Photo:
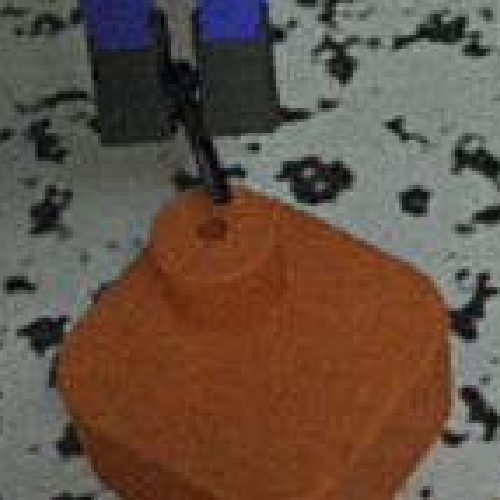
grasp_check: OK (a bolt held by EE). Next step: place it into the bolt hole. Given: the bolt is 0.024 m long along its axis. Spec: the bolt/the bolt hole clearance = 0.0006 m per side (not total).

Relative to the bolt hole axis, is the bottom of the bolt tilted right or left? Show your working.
Bottom at (222, 198)
20 mm back along its center line: (184, 97)
If it were straight, that would be at (198, 95)
The difference has a component of 14.0 px left
At about 8.2 px/mm, that's 14.0 / 8.2 = 1.7 mm
Its upper end leans asin(1.7 / 20) = 5° that way, so its bottom points right
Final answer: Right

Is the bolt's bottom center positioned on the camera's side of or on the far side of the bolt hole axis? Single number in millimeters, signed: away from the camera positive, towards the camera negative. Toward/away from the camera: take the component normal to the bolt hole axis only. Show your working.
Bottom at (222, 198), bolt hole at (212, 230)
Gap along the axis ≈ 7.3 mm
Pushed straight in, it lands at (230, 232)
Its miss has a component of 6.6 px towards the camera
Scale that way ≈ 5.73 px/mm
Offset = 6.6 / 5.73 = 1.2 mm
Final answer: -1.2

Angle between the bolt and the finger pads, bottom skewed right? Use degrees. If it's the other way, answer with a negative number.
+5

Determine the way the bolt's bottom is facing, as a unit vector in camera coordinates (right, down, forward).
[0.14, 0.58, 0.80]
